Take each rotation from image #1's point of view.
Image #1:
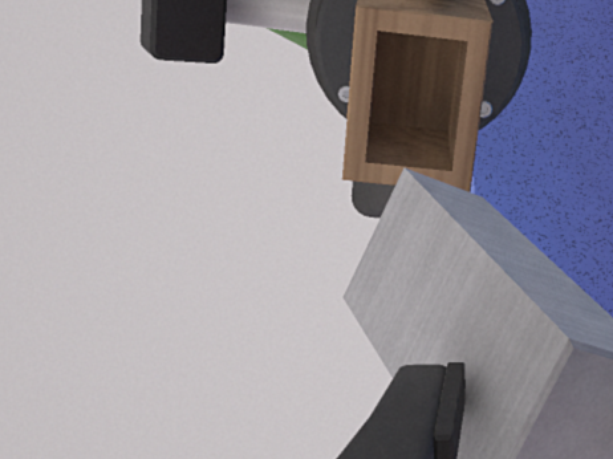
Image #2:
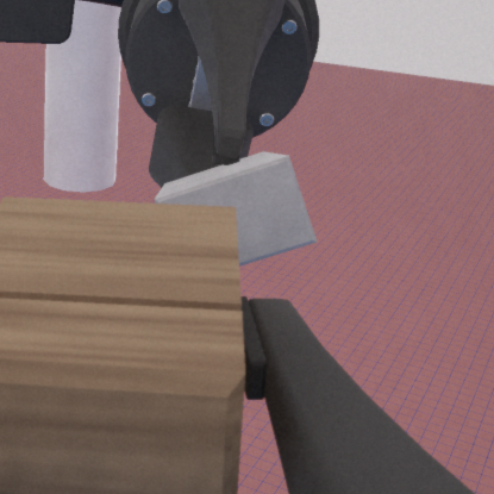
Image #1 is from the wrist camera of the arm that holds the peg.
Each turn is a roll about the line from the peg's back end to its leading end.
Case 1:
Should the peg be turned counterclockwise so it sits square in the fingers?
yes
